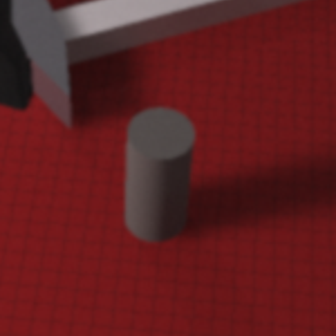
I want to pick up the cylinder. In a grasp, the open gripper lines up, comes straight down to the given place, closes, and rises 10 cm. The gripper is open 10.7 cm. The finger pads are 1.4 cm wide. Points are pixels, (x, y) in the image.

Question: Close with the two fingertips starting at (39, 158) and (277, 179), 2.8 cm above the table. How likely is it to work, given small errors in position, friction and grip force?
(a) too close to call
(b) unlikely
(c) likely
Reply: c
